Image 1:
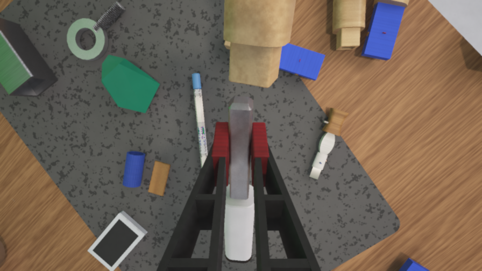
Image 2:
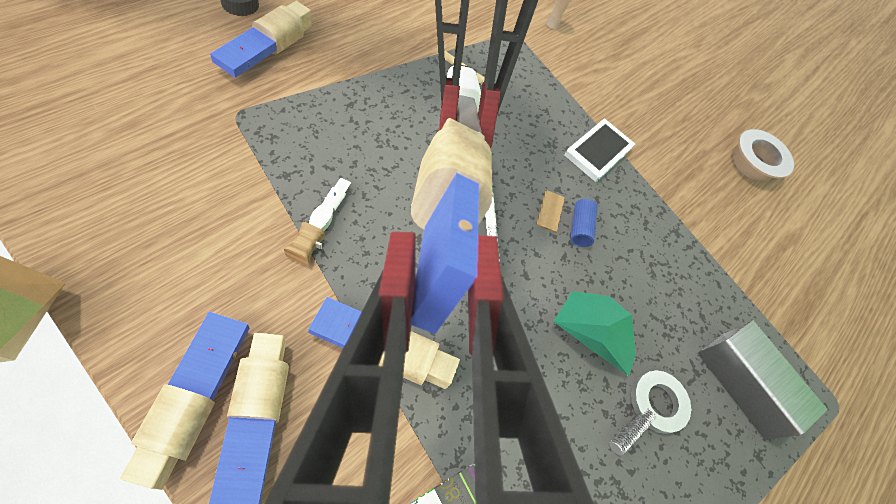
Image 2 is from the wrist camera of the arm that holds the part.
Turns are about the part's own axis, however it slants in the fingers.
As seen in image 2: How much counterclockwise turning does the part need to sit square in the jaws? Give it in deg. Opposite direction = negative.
24.4

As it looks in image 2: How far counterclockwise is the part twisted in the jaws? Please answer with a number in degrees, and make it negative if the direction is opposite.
-24.4

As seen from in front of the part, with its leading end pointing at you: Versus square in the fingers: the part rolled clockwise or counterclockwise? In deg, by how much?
counterclockwise, 24.4°

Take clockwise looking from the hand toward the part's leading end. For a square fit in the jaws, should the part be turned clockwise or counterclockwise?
counterclockwise
